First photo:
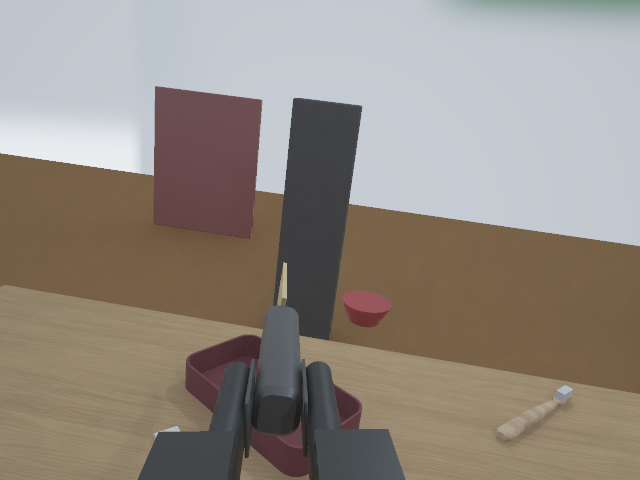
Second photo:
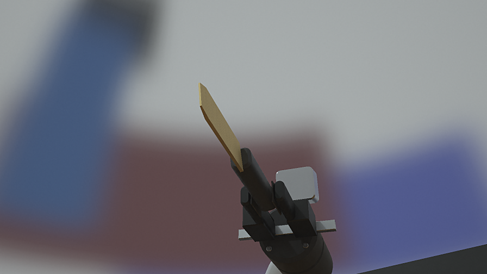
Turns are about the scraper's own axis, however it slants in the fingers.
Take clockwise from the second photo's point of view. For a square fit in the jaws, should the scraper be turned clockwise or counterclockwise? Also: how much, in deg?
8° clockwise
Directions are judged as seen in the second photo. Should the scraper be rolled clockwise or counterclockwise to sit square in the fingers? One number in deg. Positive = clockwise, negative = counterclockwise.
8
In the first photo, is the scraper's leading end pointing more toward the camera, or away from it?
Away
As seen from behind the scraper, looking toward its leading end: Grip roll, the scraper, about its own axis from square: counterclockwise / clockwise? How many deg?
8° clockwise
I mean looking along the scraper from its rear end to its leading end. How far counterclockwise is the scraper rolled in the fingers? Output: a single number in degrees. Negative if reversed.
-8
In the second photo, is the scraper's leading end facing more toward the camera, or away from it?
Toward
